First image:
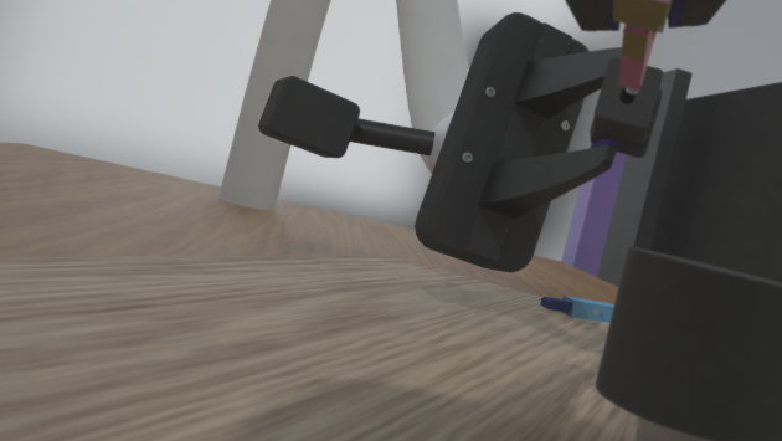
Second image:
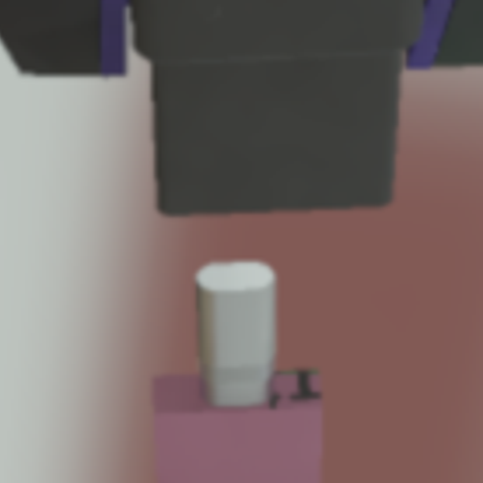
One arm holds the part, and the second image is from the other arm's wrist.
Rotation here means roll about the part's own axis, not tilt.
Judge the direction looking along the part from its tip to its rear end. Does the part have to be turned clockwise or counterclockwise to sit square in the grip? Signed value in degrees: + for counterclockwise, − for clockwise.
-19
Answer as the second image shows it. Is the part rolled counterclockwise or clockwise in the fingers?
Counterclockwise
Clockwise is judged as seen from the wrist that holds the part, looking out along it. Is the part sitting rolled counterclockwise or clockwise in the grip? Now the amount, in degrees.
Clockwise, 19°
